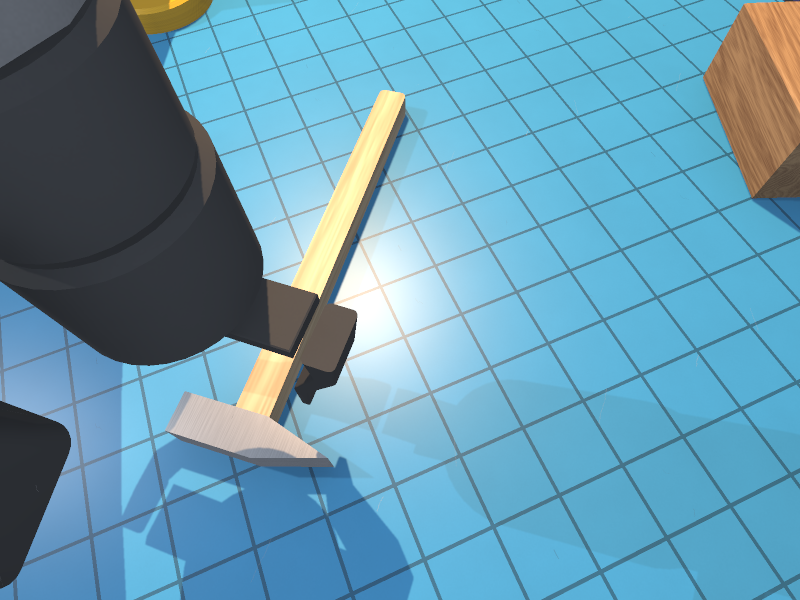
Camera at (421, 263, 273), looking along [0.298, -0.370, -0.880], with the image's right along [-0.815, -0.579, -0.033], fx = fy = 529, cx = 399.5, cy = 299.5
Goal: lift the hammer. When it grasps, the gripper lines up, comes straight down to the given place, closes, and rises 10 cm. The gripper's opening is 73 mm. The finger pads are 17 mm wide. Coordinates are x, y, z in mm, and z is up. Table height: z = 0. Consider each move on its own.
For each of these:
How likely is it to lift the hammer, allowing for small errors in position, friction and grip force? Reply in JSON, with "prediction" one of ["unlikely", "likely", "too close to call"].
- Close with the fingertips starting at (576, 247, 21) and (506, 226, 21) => {"prediction": "unlikely"}
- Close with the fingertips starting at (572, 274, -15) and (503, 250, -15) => {"prediction": "unlikely"}
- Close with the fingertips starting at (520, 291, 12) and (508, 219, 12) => {"prediction": "likely"}
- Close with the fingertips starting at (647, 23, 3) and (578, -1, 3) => {"prediction": "unlikely"}
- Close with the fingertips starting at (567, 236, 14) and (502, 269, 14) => {"prediction": "likely"}
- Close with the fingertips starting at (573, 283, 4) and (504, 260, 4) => {"prediction": "unlikely"}
